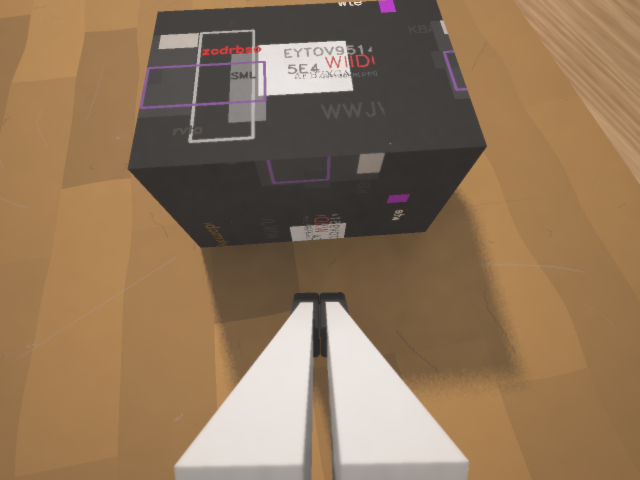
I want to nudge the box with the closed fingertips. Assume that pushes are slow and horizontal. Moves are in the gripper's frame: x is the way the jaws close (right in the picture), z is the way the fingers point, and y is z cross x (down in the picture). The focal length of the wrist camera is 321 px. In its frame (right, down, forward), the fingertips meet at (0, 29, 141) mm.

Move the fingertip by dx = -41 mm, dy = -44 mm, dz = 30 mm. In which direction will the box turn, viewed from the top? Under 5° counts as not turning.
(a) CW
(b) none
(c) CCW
a

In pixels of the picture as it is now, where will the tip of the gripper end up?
(237, 200)
